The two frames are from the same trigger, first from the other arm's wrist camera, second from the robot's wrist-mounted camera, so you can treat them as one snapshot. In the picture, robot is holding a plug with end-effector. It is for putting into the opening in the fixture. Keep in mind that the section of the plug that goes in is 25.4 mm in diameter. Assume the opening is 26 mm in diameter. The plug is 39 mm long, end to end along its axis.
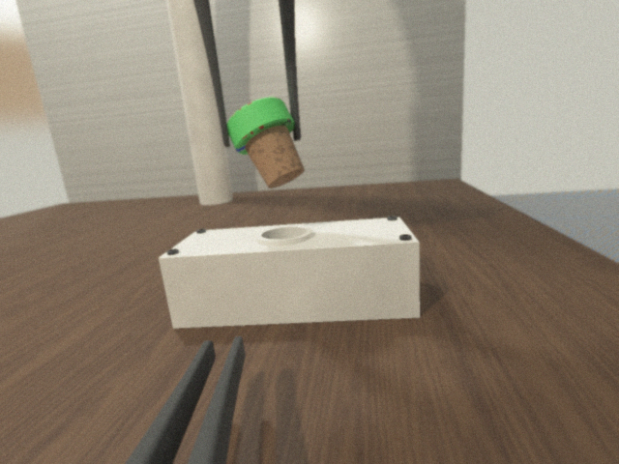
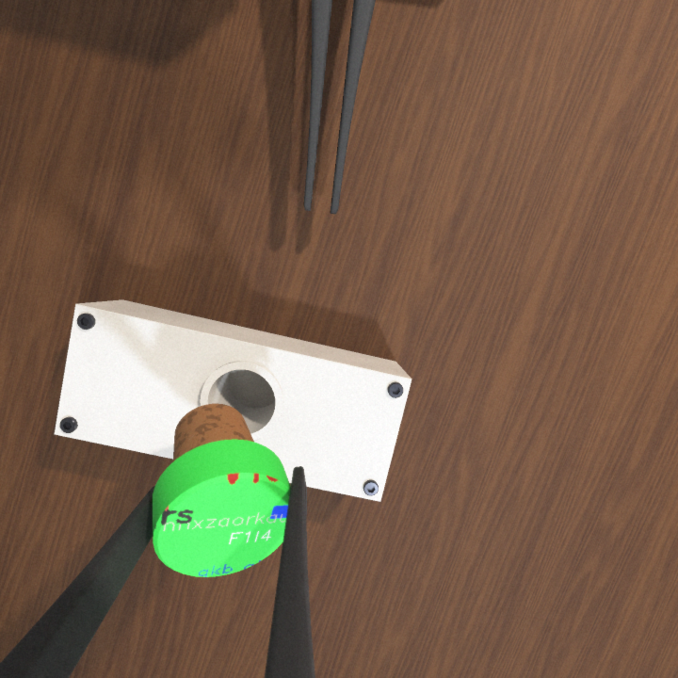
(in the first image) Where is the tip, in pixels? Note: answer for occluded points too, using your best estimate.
(286,178)
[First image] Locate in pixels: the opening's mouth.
(284,232)
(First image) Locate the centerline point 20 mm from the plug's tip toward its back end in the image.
(270,146)
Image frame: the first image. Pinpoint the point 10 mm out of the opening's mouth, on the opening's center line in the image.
(282,215)
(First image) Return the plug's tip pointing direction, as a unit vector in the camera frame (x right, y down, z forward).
[0.45, 0.89, -0.07]
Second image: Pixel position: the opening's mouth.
(241,402)
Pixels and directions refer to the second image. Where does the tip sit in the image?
(211,432)
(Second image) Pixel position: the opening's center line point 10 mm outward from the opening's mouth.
(236,409)
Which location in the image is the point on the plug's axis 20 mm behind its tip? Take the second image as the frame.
(219,476)
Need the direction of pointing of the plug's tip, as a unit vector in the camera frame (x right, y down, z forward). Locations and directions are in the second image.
[-0.35, -0.46, 0.82]
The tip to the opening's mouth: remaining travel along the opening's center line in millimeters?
30 mm
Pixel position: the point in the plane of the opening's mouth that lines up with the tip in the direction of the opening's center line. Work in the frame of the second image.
(230,407)
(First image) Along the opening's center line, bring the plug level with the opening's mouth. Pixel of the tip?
(291,230)
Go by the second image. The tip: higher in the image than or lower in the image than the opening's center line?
Lower
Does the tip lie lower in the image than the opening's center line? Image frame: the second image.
Yes
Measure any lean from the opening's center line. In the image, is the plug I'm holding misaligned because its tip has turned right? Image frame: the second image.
No
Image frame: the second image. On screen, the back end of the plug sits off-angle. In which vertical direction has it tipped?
Down
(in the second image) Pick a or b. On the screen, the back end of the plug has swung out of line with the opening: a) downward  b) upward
a
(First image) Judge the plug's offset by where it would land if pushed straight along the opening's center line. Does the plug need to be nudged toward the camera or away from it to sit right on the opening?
Toward it
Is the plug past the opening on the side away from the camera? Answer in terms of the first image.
Yes
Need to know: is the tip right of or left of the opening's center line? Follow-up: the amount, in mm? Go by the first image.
4 mm right
